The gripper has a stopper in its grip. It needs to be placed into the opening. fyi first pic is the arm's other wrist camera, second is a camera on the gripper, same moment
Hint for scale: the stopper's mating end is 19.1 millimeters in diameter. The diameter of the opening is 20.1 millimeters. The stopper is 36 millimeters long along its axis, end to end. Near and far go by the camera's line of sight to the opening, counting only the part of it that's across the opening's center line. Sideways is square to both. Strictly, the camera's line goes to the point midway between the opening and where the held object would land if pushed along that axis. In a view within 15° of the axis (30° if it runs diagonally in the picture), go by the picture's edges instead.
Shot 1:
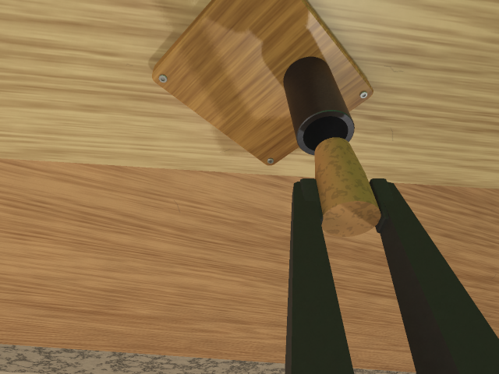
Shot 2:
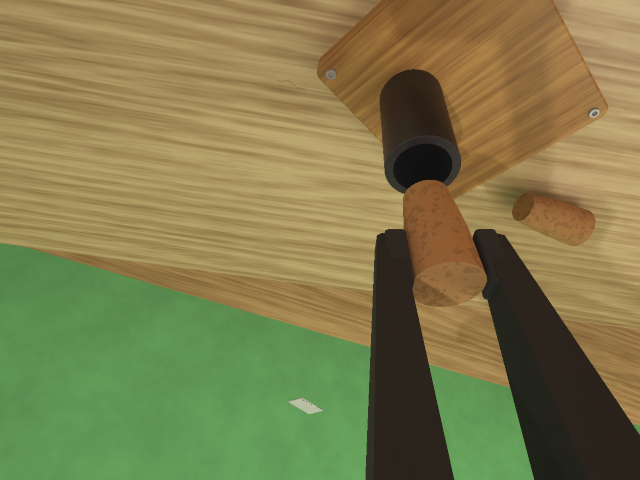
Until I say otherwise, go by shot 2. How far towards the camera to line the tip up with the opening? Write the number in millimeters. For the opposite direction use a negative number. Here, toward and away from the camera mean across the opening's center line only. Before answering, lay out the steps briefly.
Shot 2: tip at [425, 197], opening at [422, 168]
Shot 1: tip at [332, 151], opening at [325, 134]
Let g be the gap along the axis, d the offset away from shot 2's camera, and s the offset to the right in shot 2
s ≈ -0.5 mm
In shot 2 it looks 9.6 mm out along the axis: 0.62 g + 0.79 d = 9.6
In shot 1 it looks 7.5 mm out along the axis: 0.66 g - 0.74 d - 0.08 s = 7.5
Solving: g = 13.3 mm, d = 1.7 mm
So: 1.7
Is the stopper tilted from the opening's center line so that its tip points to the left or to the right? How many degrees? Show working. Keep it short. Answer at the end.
Tip at [425, 197]
30 mm back along its center line: [443, 269]
If it were straight, that would be at [437, 268]
The difference has a component of 5.9 px to the right
At about 3.7 px/mm, that's 5.9 / 3.7 = 1.6 mm
Its back end leans asin(1.6 / 30) = 3° that way, so its tip points to the left
So: Left, 3 degrees
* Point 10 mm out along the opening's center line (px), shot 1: [330, 149]
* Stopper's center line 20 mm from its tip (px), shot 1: [341, 186]
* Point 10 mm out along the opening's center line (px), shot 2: [425, 186]
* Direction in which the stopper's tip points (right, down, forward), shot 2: [0.00, -0.73, 0.68]
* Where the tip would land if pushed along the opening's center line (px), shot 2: [421, 172]
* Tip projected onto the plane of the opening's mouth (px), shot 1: [325, 131]
